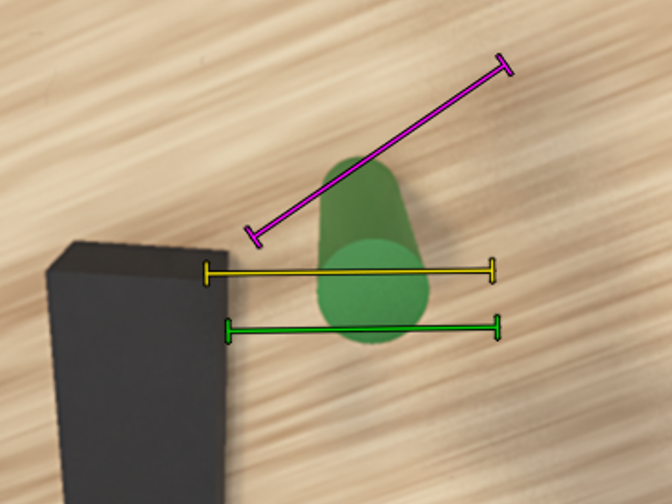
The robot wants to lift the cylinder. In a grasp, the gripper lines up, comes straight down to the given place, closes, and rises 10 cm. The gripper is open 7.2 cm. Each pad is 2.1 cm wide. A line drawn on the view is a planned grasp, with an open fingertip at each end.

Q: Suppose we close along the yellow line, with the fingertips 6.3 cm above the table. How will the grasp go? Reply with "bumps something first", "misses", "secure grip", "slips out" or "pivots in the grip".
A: secure grip
